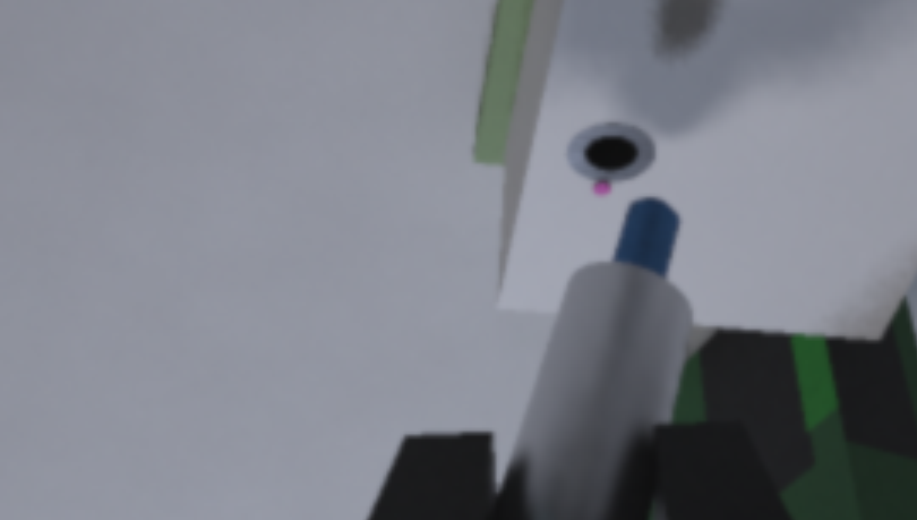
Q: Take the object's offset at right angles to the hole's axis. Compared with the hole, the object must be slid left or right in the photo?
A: Left
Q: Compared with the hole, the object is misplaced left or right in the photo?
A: Right
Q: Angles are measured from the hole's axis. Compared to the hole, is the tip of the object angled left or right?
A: Right.
